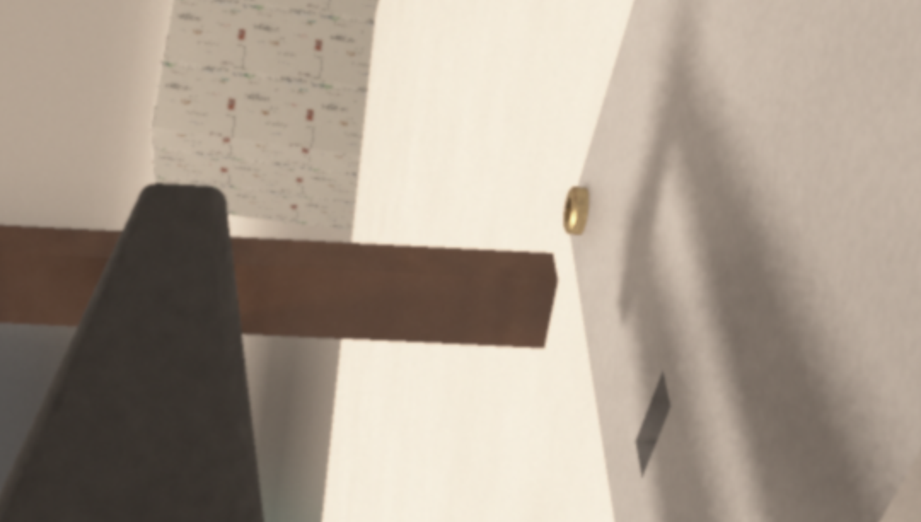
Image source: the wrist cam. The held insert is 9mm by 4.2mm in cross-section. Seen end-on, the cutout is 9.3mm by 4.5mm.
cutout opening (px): (652, 424)
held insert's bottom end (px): (549, 301)
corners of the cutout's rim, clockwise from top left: (663, 369), (671, 406), (641, 478), (635, 441)
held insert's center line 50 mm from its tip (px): (38, 276)
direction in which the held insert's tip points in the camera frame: [1.00, 0.05, 0.04]
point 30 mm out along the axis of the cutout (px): (318, 382)
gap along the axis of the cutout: 7.7 mm
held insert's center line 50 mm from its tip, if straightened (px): (40, 234)
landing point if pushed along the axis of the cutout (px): (626, 311)
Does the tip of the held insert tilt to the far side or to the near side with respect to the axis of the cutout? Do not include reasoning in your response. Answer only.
near side
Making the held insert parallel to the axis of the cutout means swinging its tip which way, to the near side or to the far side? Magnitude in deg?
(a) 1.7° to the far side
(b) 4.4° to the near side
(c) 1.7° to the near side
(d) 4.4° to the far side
a
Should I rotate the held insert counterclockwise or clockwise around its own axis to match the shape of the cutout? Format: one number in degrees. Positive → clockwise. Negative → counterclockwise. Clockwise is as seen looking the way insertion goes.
0.4
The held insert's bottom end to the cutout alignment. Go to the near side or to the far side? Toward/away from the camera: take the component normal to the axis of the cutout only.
near side
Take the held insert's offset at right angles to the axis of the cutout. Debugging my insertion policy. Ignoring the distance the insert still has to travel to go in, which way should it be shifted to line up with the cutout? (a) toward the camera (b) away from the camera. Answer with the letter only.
a
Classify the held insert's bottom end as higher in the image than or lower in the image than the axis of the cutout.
higher
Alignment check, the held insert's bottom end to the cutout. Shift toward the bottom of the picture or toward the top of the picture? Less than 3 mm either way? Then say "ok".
down
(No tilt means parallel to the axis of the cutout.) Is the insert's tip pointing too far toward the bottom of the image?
No
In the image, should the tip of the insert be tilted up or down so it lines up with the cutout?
down
